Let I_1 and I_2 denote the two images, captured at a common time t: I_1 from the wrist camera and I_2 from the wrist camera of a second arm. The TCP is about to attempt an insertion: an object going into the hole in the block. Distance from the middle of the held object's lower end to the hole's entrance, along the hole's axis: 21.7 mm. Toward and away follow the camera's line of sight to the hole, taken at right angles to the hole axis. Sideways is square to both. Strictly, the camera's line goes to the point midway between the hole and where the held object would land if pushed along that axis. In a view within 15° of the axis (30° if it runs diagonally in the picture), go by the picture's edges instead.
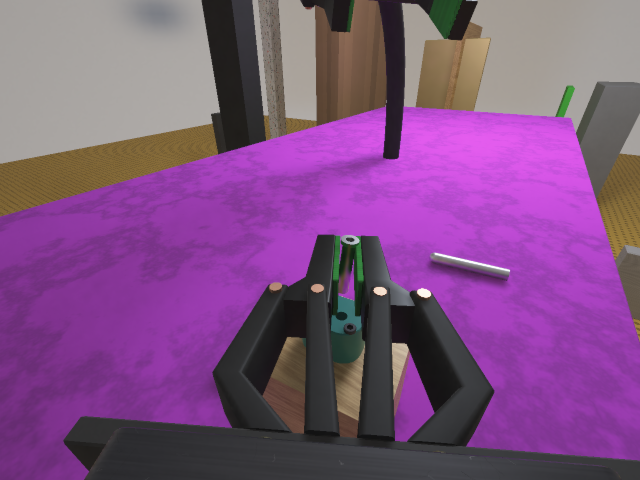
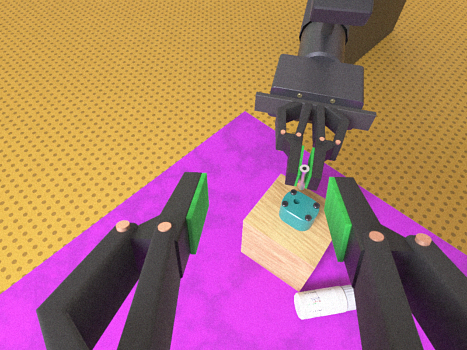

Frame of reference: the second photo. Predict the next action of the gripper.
Tilt the object's rear end 5° to the right, pivoting on its lower end. Shift the object 3 mm toward the viewer. Then guide it straight in.
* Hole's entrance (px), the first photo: (341, 316)
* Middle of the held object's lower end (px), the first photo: (342, 289)
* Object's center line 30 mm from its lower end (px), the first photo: (350, 239)
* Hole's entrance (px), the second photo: (296, 201)
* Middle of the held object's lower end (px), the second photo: (301, 187)
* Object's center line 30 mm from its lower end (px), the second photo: (304, 168)
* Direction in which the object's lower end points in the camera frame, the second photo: [0.07, 0.57, 0.82]
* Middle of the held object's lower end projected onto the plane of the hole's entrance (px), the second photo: (297, 198)
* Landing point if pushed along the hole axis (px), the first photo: (341, 320)
